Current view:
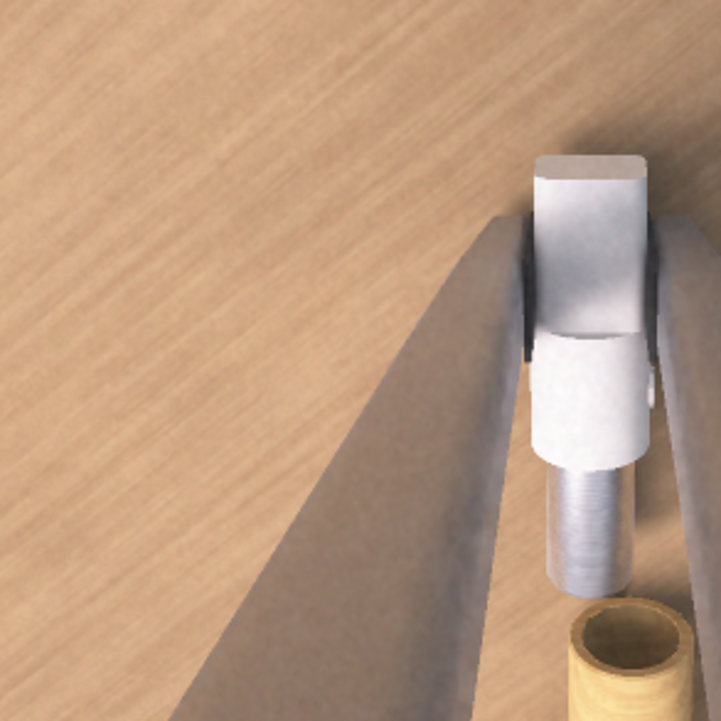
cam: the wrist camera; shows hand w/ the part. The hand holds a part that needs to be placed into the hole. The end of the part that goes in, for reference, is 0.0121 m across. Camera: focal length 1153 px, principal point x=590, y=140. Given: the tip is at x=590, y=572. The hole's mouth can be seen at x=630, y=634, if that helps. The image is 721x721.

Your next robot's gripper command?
Shift the part 5.7 mm right and 1.2 mm towards the camera. Then push it straight in.

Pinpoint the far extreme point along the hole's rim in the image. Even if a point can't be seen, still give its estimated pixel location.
x=630, y=604

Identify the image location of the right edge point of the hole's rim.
x=679, y=635

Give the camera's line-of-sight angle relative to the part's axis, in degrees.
55 degrees

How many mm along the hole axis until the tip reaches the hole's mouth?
9.1 mm

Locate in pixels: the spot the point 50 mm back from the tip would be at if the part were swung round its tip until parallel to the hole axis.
x=590, y=233

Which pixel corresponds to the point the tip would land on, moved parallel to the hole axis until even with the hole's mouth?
x=590, y=628
